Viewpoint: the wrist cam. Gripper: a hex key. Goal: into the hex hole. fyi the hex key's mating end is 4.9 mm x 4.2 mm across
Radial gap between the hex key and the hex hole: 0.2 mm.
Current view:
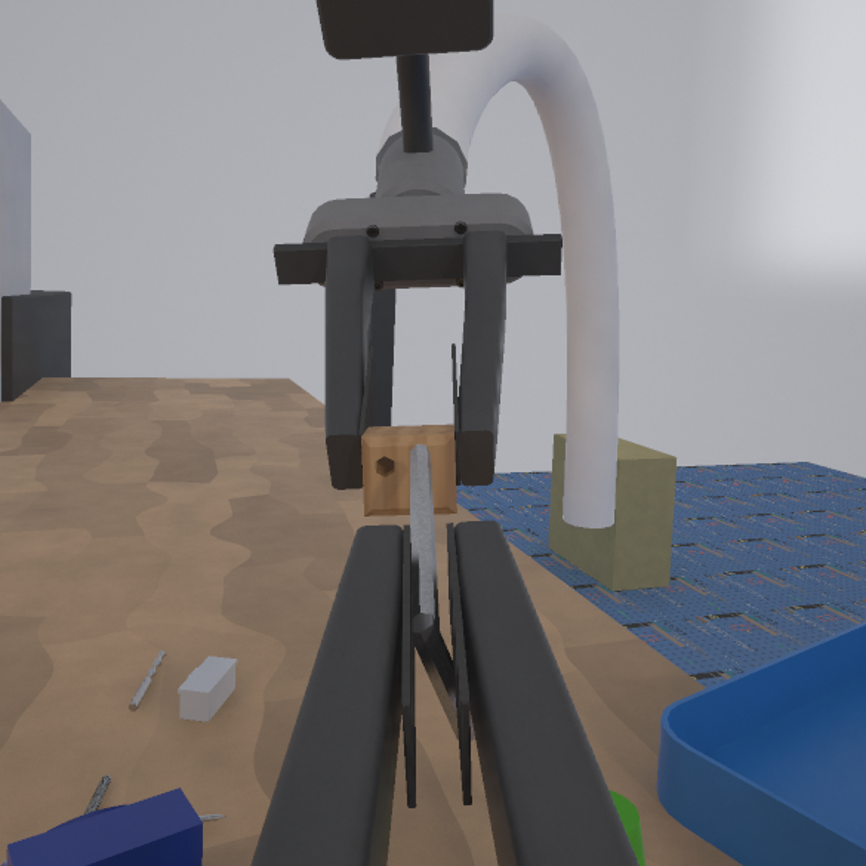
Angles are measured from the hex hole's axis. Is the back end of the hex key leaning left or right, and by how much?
Right, 3°
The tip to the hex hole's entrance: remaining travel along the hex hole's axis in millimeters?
Can't tell exactly when looking along the axis: about 9 to 31 mm. A side view would settle it.
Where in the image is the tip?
x=420, y=452
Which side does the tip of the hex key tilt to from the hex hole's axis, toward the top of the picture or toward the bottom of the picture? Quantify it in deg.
18° up
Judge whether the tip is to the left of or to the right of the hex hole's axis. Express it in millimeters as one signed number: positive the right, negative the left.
9.3
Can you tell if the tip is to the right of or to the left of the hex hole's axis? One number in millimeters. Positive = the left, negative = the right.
-9.3
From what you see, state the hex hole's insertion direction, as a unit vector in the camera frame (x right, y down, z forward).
[0.03, -0.04, 1.00]
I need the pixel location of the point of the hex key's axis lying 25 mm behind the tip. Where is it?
x=422, y=509
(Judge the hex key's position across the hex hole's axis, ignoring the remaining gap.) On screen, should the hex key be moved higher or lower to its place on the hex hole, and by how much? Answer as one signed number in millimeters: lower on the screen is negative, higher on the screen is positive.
-5.8 mm
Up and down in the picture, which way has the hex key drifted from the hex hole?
Up
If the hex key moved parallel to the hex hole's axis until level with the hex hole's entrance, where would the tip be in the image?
x=422, y=443
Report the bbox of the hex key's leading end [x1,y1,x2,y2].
[410, 443, 430, 460]
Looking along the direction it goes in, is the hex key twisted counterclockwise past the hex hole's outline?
Yes.
